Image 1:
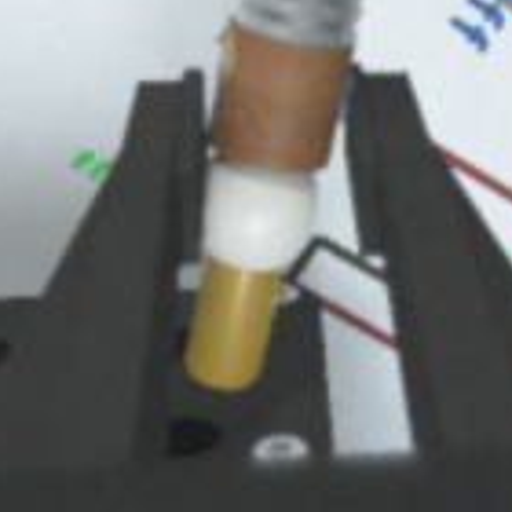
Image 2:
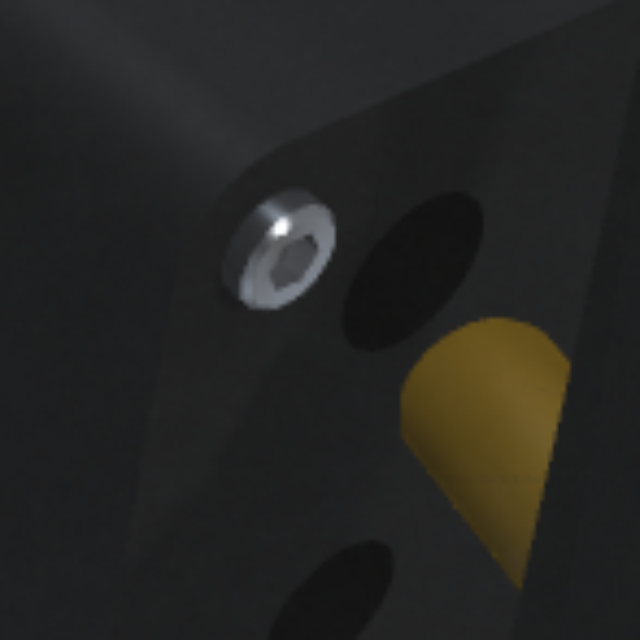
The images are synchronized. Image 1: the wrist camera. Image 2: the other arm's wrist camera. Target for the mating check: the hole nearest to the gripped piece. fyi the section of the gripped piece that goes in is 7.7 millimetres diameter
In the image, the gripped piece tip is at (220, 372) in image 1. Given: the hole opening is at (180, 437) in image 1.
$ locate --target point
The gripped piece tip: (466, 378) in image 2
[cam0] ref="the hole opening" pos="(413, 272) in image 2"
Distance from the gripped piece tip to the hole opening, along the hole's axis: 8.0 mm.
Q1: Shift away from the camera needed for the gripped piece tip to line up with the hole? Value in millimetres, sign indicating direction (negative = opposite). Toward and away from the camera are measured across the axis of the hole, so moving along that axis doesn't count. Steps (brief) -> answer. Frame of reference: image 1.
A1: Image 1: leading end at (220, 372), hole at (180, 437)
Image 2: leading end at (466, 378), hole at (413, 272)
Let g be the gap along the axis, d the offset away from image 1's camera, and s the offset to the right in image 1
s ≈ 4.5 mm
In image 1 it looks 6.2 mm out along the axis: 0.88 g + 0.48 d - 0.01 s = 6.2
In image 2 it looks 2.1 mm across the axis (down is positive): 0.67 d + 0.74 s = 2.1
Solving: g = 8.1 mm, d = -1.8 mm
=> 1.8
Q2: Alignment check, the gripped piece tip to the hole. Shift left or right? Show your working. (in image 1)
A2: Leading end at (220, 372), hole at (180, 437)
Gap along the axis ≈ 8.0 mm
Pushed straight in, it lands at (224, 442)
Its miss has a component of 43.8 px right
Scale that way ≈ 9.7 px/mm
Offset = 43.8 / 9.7 = 4.5 mm
=> Left
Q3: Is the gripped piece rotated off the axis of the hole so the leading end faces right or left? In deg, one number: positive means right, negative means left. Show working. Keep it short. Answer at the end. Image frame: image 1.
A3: Leading end at (220, 372)
30 mm back along its center line: (279, 96)
If it were straight, that would be at (204, 89)
The difference has a component of 74.6 px right
At about 10.53 px/mm, that's 74.6 / 10.53 = 7.1 mm
Its tail end leans asin(7.1 / 30) = 14° that way, so its leading end points left
=> -14
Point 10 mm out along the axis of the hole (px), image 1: (174, 350)
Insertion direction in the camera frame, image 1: [0.03, 0.93, 0.38]
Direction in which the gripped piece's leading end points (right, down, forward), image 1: [-0.21, 0.91, 0.37]
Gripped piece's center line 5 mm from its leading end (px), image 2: (523, 449)
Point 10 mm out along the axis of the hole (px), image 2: (563, 393)
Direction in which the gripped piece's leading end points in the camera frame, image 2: [-0.37, -0.70, 0.62]
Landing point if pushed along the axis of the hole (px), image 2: (346, 280)
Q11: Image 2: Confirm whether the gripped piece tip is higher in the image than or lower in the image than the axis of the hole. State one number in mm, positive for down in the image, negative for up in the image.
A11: 2.2
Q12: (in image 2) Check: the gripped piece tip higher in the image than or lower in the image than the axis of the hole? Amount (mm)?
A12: Lower, 2.2 mm
